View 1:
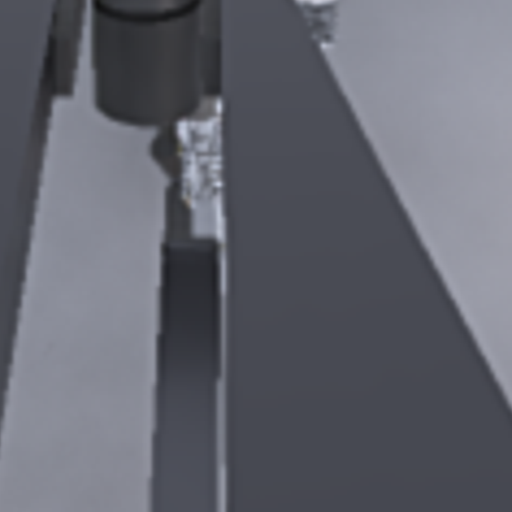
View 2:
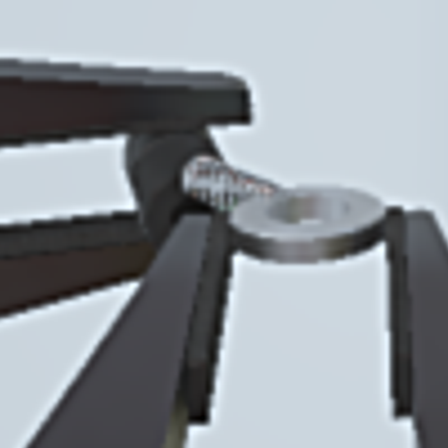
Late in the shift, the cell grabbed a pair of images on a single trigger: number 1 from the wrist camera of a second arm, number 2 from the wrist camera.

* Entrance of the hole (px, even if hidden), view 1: (147, 101)
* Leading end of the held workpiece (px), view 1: (199, 106)
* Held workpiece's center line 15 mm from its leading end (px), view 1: (205, 187)
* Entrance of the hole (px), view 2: (195, 219)
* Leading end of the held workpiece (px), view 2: (201, 176)
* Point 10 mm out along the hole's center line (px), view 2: (208, 250)
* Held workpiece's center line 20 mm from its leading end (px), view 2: (298, 218)
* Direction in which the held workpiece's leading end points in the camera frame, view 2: [-0.62, -0.19, 0.76]
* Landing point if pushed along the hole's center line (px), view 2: (199, 173)
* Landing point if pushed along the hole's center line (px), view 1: (199, 98)
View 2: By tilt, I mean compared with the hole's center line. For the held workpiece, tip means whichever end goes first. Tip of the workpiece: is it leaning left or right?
Left.
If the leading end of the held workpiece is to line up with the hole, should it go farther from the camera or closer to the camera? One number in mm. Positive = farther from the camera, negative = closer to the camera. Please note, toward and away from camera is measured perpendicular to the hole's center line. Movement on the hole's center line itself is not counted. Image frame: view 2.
5
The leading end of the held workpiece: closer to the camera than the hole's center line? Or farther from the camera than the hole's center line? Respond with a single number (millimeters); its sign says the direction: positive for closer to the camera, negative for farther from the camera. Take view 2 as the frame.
5
